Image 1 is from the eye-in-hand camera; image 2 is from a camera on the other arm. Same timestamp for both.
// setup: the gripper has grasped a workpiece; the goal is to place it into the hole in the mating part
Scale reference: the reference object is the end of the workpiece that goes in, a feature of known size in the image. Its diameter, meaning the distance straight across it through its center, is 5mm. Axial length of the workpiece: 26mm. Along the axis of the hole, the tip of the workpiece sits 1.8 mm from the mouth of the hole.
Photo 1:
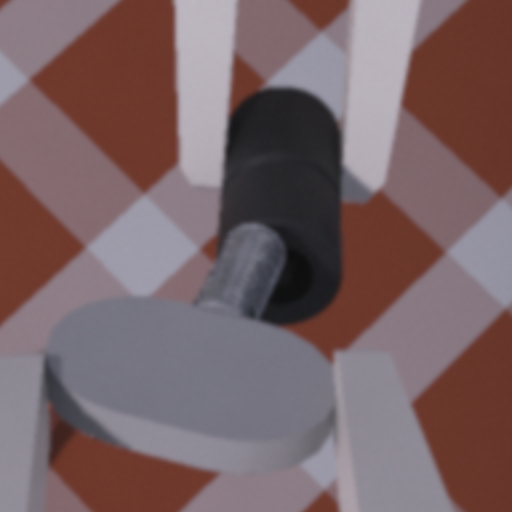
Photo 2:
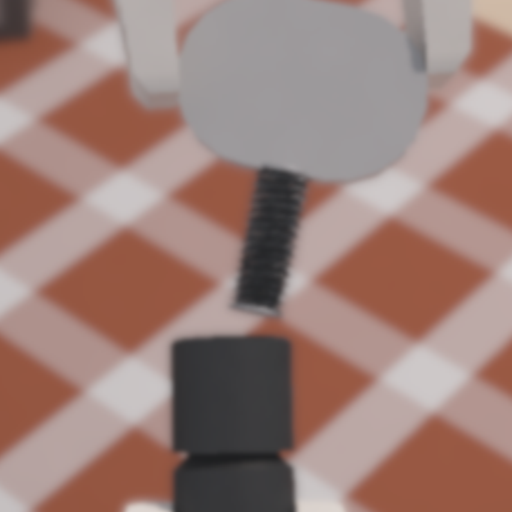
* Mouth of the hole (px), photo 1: [278, 275]
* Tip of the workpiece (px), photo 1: [255, 250]
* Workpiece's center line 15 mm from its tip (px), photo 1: [204, 352]
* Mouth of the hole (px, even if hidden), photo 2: [230, 338]
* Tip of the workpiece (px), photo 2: [255, 313]
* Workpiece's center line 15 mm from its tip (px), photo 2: [291, 135]
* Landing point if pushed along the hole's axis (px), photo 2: [255, 335]
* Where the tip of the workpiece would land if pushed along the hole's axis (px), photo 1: [256, 238]
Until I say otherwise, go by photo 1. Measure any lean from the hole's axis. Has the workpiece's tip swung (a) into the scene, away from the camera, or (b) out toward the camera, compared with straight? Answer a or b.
a
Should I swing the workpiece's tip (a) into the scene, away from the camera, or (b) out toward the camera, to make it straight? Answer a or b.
b
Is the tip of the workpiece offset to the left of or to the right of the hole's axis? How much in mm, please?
1.9 mm left
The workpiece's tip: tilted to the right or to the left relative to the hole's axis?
Right
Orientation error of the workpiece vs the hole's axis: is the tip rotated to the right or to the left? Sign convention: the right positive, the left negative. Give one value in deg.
13
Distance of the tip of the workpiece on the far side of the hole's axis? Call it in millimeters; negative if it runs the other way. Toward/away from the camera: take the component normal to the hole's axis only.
-3.4
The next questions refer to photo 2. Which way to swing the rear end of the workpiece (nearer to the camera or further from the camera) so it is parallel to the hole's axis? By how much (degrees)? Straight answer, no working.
1 degree further
